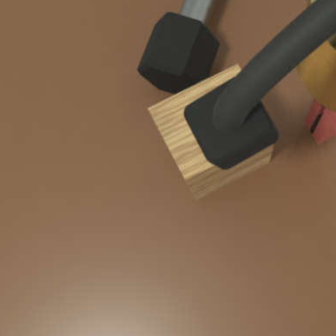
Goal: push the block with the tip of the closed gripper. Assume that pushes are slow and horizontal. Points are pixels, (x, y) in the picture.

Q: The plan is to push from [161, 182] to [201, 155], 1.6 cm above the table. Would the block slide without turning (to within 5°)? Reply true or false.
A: true
